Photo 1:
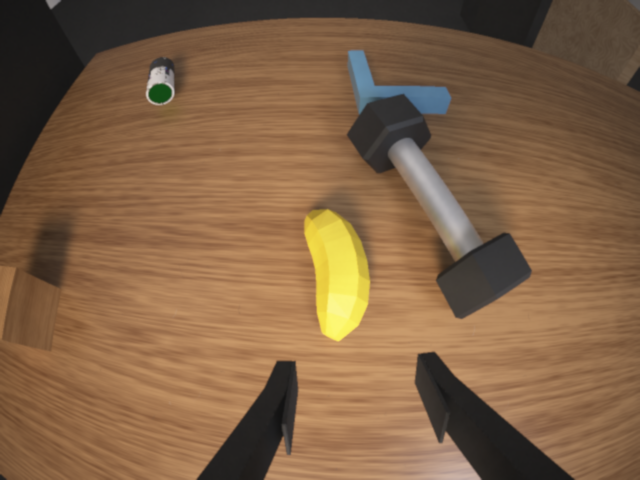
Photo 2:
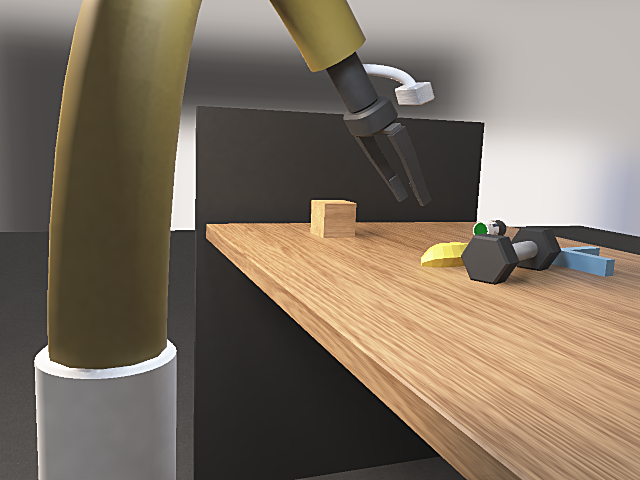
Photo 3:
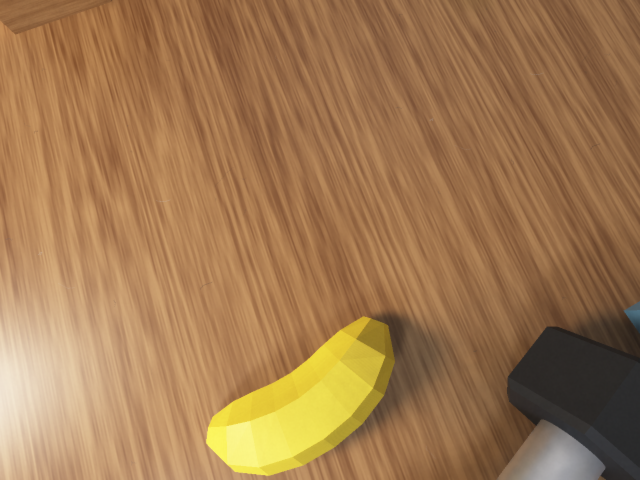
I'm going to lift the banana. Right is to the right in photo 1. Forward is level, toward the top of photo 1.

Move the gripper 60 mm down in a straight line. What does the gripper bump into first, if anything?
Nothing
